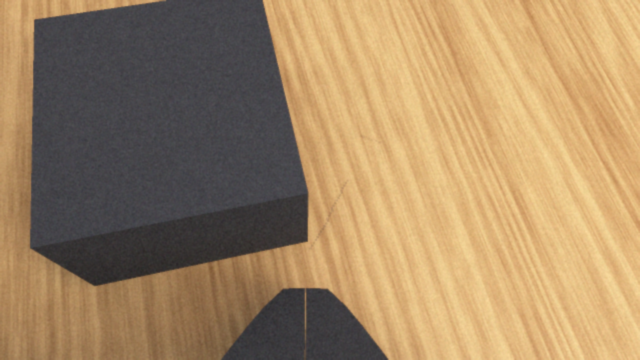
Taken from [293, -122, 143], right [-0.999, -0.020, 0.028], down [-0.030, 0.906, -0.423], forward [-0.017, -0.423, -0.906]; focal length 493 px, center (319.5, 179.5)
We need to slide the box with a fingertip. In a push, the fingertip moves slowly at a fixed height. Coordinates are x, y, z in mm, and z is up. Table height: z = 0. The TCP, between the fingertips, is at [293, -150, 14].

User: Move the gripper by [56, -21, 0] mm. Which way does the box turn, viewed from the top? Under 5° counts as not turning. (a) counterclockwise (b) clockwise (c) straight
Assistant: b

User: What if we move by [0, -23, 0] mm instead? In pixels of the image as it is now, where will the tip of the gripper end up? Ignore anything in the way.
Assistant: [308, 209]

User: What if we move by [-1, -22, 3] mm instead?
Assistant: [313, 211]
